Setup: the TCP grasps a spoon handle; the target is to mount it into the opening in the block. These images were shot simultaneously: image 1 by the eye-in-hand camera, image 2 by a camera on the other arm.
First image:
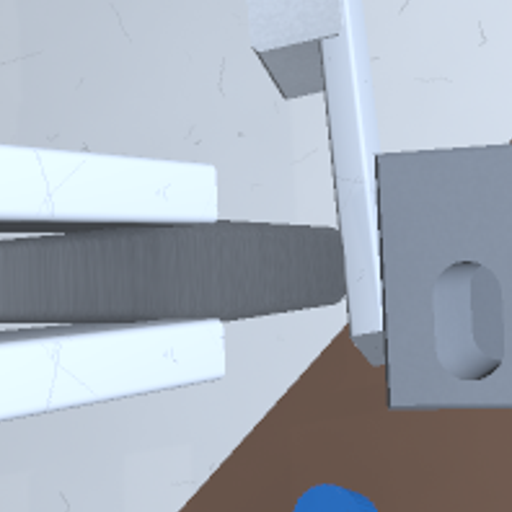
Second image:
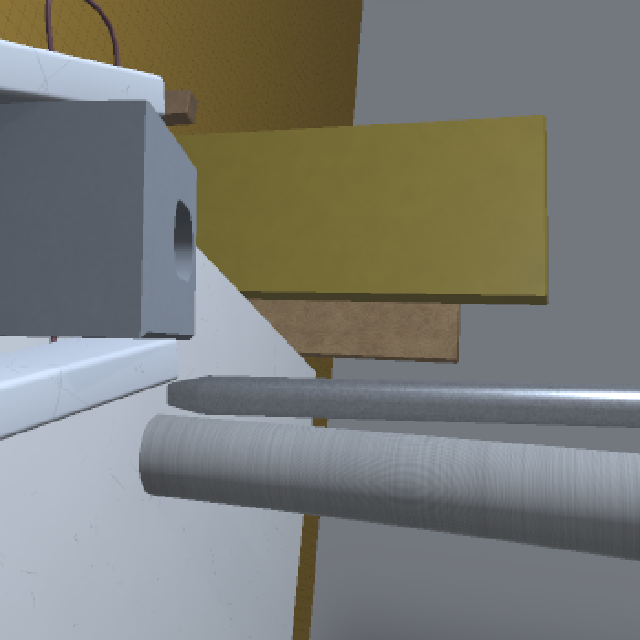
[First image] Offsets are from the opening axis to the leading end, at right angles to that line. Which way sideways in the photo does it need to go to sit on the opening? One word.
right
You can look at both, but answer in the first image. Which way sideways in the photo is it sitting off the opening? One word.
left
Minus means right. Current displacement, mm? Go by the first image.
19.3 mm
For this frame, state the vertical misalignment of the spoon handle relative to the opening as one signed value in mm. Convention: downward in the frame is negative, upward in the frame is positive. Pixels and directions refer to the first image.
+7.8 mm
